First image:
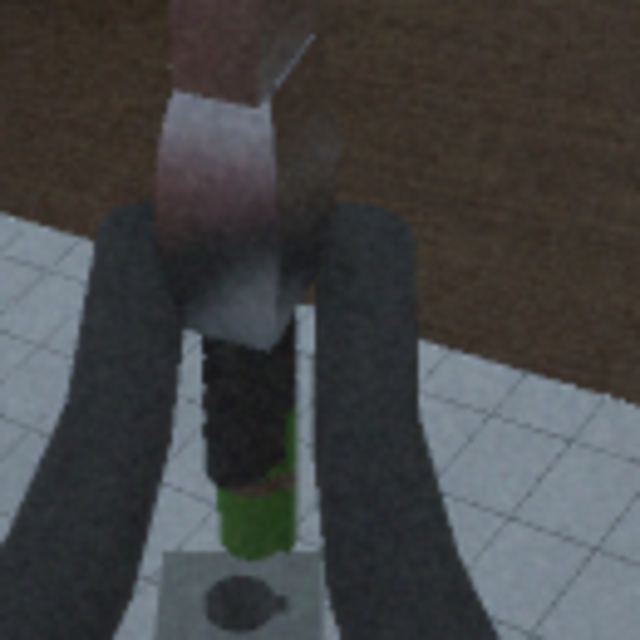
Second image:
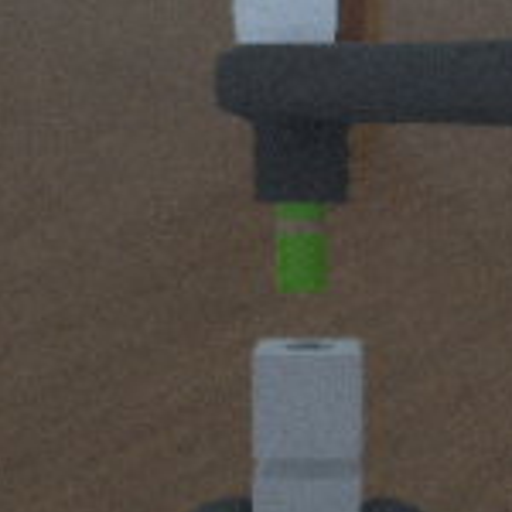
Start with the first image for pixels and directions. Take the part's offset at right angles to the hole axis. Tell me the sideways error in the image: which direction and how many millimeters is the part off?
Right, 1.0 mm
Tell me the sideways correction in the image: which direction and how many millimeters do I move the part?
Left, 1.0 mm
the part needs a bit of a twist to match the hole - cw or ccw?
ccw
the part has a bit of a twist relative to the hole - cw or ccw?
cw
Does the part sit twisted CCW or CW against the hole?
It sits twisted 19° CW.
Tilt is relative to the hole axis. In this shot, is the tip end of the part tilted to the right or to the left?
It's tilted to the left.
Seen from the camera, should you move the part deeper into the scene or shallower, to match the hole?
Shallower
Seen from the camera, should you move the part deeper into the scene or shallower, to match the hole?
Shallower
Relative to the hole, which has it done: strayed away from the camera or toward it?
away
